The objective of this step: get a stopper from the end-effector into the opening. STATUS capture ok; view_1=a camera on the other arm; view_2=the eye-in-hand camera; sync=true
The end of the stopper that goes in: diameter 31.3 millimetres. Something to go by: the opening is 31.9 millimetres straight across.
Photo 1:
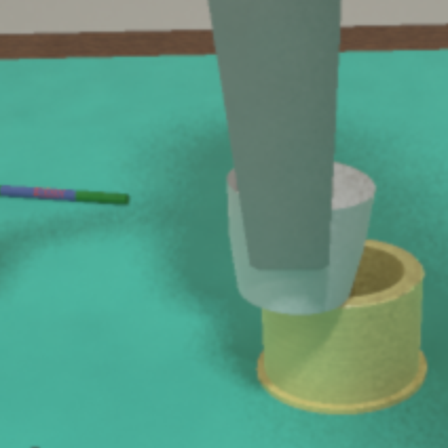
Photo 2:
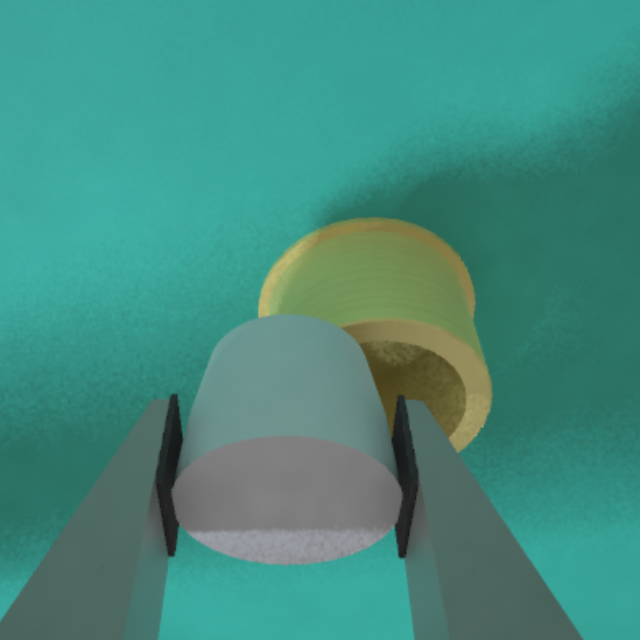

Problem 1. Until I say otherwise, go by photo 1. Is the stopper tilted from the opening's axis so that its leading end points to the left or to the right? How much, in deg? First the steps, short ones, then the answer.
Leading end at (293,288)
10 mm back along its center line: (296,249)
If it were straight, that would be at (292,249)
The difference has a component of 3.8 px to the right
At about 4.3 px/mm, that's 3.8 / 4.3 = 0.9 mm
Its tail end leans asin(0.9 / 10) = 5° that way, so its leading end points to the left
Answer: left, 5 deg
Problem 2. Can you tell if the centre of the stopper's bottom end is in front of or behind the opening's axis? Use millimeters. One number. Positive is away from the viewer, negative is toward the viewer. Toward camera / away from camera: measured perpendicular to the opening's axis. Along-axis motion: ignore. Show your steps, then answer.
Photo 1: leading end at (293,288), opening at (341,269)
Photo 2: leading end at (288,372), opening at (377,408)
Let g be the gap along the axis, d the offset away from photo 1's camera, and s the offset to the right in photo 1
s ≈ -11.7 mm
In photo 1 it looks -4.4 mm out along the axis: 0.91 g + 0.42 d + 0.01 s = -4.4
In photo 2 it looks -14.1 mm across the axis (right is positive): 0.99 d - 0.14 s = -14.1
Solving: g = 2.6 mm, d = -15.9 mm
Answer: -15.9
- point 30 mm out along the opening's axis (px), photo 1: (341,154)
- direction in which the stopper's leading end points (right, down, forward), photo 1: [-0.07, 0.84, 0.54]
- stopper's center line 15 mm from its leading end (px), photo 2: (287,443)
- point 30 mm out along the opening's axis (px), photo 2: (395,549)
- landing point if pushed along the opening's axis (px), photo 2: (288,361)
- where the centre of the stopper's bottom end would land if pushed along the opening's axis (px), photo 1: (294,298)
